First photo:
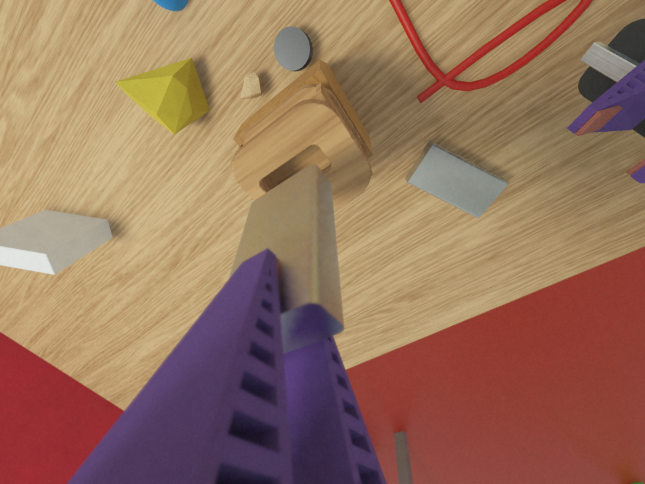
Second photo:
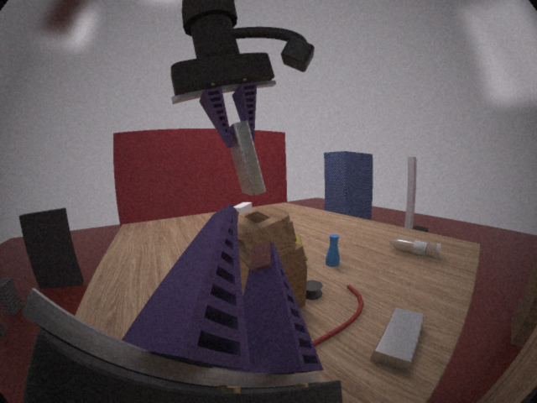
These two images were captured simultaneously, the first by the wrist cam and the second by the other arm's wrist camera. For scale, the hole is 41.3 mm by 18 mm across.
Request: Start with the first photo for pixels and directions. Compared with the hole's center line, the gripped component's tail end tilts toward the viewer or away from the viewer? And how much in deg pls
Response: 0°
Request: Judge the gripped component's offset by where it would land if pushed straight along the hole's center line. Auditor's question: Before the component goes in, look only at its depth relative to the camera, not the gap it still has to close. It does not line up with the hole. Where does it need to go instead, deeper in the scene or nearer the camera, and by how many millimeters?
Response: Deeper in the scene, 4.4 mm
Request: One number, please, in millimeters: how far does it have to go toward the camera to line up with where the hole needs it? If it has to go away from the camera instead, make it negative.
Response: -4.4 mm
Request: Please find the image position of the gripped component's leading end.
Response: [290, 196]
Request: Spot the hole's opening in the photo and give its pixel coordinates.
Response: [294, 175]
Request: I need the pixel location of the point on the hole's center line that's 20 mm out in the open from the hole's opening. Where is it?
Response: [292, 194]
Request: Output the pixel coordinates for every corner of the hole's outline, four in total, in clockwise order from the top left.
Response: [256, 183], [315, 142], [334, 168], [277, 204]
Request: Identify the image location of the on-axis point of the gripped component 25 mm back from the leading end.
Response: [286, 228]
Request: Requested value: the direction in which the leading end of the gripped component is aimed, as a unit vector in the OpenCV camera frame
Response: [0.00, -0.65, 0.76]
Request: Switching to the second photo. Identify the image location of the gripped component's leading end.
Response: [253, 191]
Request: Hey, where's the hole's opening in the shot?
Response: [256, 216]
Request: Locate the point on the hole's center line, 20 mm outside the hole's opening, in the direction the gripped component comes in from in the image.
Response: [251, 200]
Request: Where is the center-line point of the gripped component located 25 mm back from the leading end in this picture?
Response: [247, 169]
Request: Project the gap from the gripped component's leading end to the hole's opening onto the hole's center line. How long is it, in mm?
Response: 28.8 mm
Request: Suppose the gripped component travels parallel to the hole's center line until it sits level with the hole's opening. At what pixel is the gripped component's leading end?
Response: [260, 215]
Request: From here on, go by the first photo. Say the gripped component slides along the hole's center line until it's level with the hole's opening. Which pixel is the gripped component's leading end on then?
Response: [293, 168]
